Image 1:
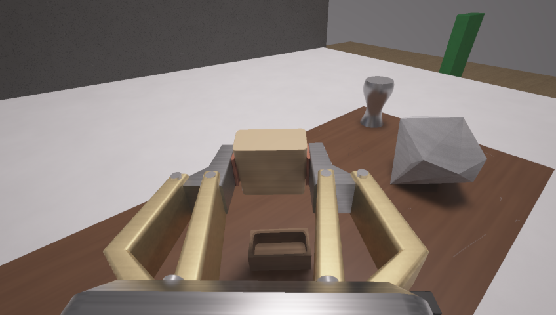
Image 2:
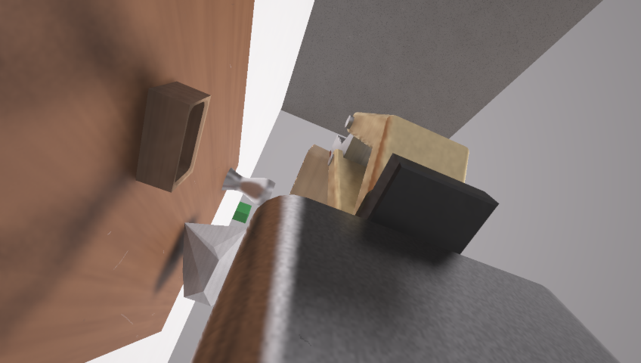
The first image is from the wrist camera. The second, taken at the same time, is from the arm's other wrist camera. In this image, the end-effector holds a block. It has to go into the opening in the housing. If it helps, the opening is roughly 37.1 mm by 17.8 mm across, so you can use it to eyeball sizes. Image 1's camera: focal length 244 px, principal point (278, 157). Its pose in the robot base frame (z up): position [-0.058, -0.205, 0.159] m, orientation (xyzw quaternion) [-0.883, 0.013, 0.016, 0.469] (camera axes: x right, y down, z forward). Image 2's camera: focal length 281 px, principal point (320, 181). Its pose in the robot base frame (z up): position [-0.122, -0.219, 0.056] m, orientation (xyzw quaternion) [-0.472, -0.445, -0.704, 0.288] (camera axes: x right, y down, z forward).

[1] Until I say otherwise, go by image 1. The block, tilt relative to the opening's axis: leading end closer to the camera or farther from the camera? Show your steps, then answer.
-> If it were straight, the block would be seen about 50° from end-on
It's seen about 39° from end-on
Its back end leans 50 - 39 = 11° closer to the camera, so its leading end points farther from the camera
Answer: Farther
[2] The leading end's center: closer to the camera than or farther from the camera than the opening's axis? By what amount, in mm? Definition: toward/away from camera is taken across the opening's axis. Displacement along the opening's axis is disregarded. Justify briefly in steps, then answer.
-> Image 1: leading end at (273, 183), opening at (279, 241)
Image 2: leading end at (297, 178), opening at (191, 143)
Let g be the gap along the axis, d the offset away from image 1's camera, and s the offset to the right in image 1
s ≈ -1.3 mm
In image 1 it looks 32.3 mm out along the axis: 0.6 g + 0.8 d = 32.3
In image 2 it looks 49.1 mm out along the axis: 0.96 g + 0.25 d + 0.14 s = 49.1
Solving: g = 50.7 mm, d = 2.3 mm
Answer: 2.3 mm farther
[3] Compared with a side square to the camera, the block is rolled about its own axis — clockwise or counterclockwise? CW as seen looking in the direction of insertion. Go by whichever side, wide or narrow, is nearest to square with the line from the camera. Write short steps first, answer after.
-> Across its leading end, its midline runs from (243, 184) to (304, 183)
Square to the camera, that would run from (243, 186) to (303, 181)
So it's rolled about 6° clockwise
Answer: Clockwise
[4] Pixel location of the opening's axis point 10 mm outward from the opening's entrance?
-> (278, 232)
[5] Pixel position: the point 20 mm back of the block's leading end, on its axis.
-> (271, 159)
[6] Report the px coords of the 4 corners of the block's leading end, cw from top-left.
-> (245, 173), (303, 173), (304, 194), (242, 195)
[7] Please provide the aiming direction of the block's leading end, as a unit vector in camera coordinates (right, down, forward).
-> [0.04, 0.71, 0.70]
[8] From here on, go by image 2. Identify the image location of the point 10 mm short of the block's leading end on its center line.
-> (316, 187)
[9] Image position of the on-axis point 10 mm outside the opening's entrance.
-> (213, 151)
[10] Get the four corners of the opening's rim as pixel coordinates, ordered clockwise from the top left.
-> (191, 109), (208, 101), (191, 170), (174, 185)
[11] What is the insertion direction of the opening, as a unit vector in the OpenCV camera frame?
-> [-0.92, -0.35, -0.16]
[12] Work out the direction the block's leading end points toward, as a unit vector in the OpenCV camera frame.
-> [-0.90, -0.43, 0.01]
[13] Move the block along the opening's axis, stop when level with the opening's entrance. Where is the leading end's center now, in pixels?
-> (194, 139)
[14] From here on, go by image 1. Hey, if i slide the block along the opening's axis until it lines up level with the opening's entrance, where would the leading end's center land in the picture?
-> (277, 239)
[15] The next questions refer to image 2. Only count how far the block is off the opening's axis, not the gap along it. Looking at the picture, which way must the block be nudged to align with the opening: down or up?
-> Down
